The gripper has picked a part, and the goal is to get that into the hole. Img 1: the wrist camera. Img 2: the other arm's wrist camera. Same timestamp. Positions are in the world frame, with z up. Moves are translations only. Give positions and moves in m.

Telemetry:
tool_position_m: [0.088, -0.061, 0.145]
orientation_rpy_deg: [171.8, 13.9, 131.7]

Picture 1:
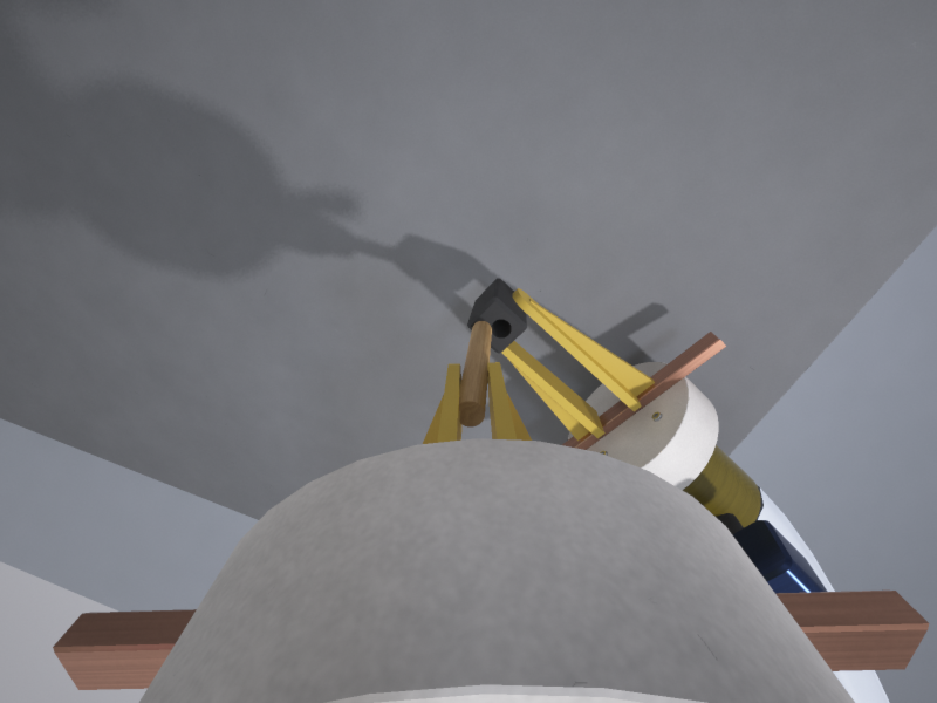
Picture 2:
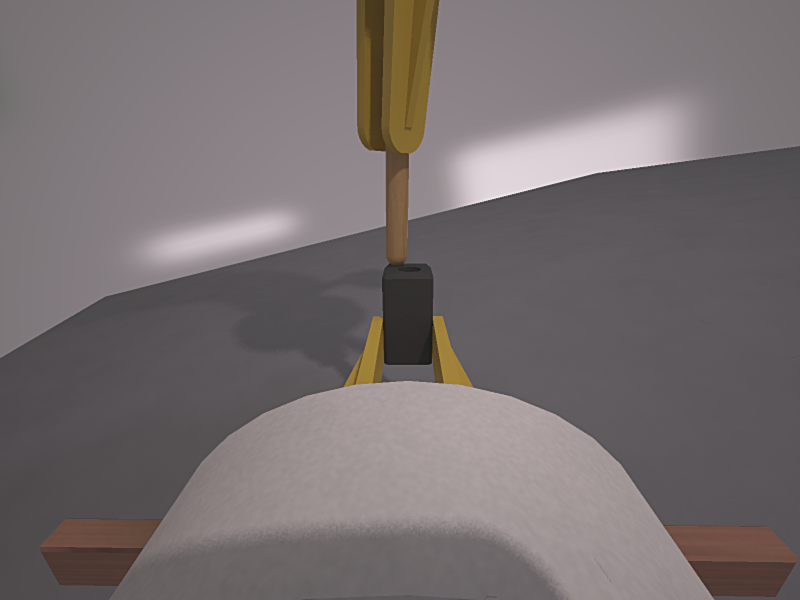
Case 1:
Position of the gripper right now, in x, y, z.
[0.088, -0.061, 0.145]
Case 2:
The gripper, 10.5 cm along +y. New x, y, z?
[0.088, 0.044, 0.145]
